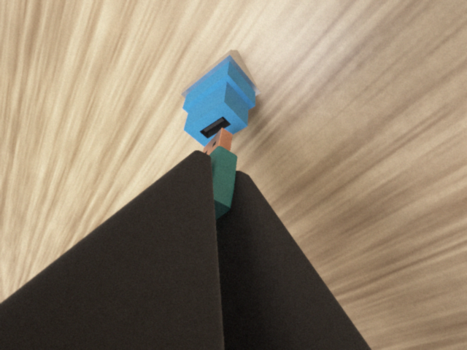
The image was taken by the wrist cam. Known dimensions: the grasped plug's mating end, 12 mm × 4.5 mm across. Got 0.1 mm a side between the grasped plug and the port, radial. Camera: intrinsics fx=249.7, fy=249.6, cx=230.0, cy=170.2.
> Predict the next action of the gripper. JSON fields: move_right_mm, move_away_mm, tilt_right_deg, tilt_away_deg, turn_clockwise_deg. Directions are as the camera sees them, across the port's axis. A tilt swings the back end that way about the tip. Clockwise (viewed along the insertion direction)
{"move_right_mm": -1.7, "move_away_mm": 2.0, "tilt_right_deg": 3, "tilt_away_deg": 3, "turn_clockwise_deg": 14}
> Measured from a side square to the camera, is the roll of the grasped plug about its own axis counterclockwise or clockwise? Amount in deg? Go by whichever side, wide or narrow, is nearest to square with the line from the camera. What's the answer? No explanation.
Clockwise, 25°
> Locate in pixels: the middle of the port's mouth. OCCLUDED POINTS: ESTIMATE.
[214, 128]
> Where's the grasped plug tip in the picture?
[217, 141]
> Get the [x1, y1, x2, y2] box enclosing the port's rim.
[199, 116, 231, 138]
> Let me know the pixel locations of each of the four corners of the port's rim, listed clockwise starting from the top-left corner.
[199, 131], [222, 116], [231, 124], [207, 138]
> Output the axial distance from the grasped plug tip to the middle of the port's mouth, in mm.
8.9 mm
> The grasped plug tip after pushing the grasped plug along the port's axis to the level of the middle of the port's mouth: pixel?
[220, 124]
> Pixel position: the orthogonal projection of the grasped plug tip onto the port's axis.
[212, 144]
